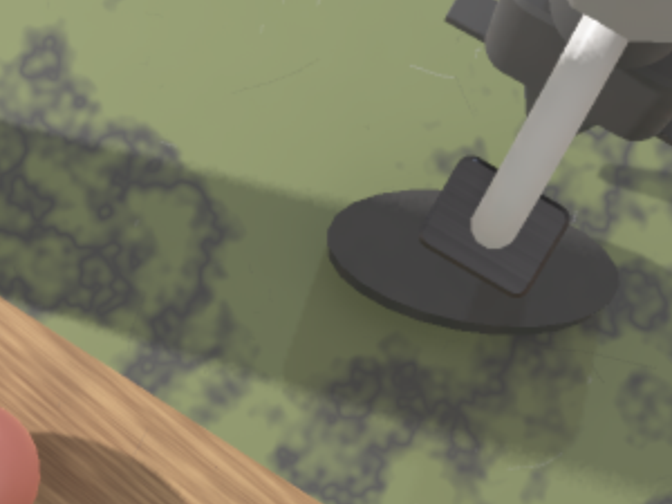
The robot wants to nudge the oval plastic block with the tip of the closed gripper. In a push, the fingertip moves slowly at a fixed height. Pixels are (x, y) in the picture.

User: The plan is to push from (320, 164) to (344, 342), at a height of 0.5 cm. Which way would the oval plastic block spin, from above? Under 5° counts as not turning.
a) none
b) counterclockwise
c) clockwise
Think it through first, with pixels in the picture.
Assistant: In the picture, it goes mostly down.
The center of mass is at (469, 263). Projected to the push's height, it's at (467, 267).
The push's line passes left of the center of mass.
Pushing down, left of the center of mass, turns it counterclockwise.
Answer: b
